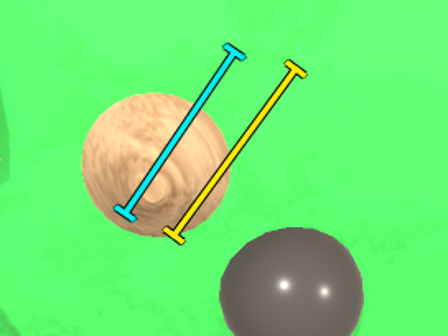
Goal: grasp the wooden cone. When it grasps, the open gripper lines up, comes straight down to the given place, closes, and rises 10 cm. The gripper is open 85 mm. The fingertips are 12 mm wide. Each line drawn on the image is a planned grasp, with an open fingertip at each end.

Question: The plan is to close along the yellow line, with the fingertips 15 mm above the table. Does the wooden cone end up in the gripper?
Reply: No.
